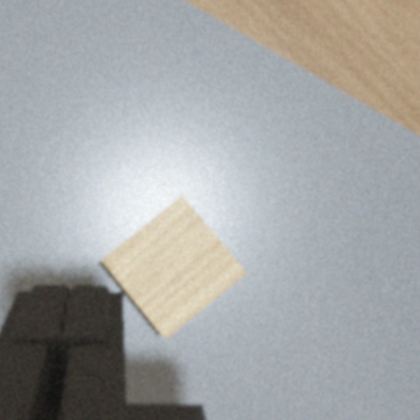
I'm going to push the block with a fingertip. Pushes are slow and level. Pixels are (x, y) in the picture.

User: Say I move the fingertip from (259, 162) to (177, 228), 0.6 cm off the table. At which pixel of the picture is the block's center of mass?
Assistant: (171, 265)

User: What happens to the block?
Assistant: It slides, and turns counterclockwise by about 20° (seen from above).
